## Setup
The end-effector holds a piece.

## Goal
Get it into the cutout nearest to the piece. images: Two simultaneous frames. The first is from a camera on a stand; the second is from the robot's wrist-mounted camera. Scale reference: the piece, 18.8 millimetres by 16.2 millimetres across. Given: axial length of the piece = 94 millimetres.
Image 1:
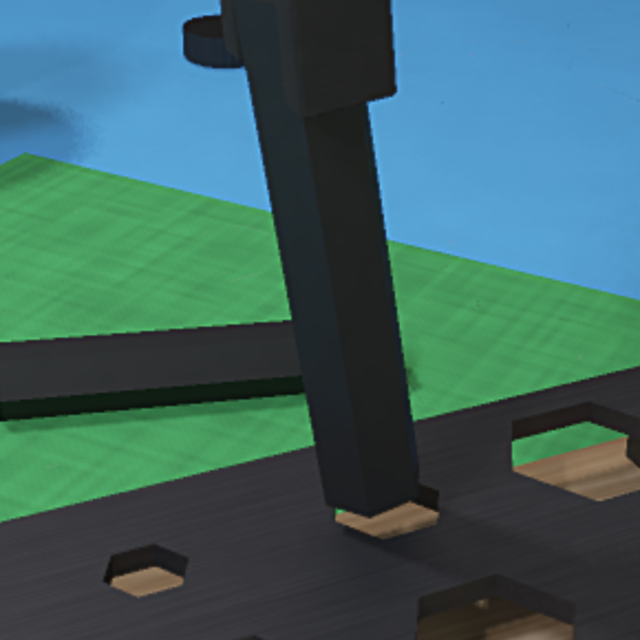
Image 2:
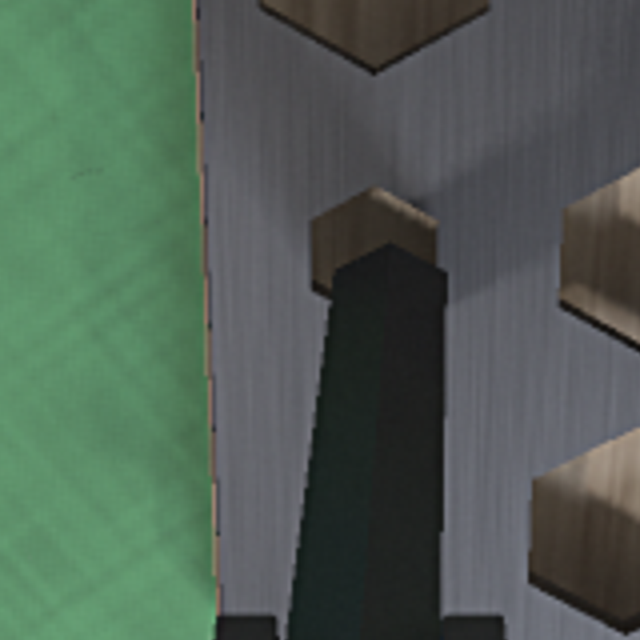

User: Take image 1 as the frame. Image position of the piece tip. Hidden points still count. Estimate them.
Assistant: (373,486)

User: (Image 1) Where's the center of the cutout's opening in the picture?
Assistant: (386,504)

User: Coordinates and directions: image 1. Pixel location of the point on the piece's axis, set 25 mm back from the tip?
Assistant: (354,369)

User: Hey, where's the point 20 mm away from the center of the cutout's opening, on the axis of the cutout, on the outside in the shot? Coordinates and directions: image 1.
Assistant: (389,411)

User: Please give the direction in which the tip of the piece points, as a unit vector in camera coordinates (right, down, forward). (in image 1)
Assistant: [0.07, 0.83, 0.55]

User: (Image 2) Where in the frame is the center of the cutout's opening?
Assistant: (374,256)

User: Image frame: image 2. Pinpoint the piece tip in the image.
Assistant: (390,299)

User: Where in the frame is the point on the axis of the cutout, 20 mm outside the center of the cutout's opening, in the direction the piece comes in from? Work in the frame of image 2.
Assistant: (369,305)

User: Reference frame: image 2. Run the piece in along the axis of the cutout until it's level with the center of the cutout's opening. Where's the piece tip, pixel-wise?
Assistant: (391,283)

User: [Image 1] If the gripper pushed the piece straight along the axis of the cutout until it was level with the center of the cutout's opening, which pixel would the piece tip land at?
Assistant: (372,517)

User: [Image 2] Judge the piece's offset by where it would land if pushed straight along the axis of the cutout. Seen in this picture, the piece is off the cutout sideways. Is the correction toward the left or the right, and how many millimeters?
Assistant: Toward the left, 3 mm

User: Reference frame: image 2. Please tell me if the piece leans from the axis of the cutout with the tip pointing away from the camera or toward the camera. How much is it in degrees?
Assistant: Toward, 9.1°

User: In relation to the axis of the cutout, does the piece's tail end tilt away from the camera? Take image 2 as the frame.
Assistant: Yes

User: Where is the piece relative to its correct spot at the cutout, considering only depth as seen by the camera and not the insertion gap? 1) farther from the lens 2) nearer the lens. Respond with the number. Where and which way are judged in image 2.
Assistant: 1

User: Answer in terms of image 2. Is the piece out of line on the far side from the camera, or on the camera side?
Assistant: On the far side from the camera, 4 mm.
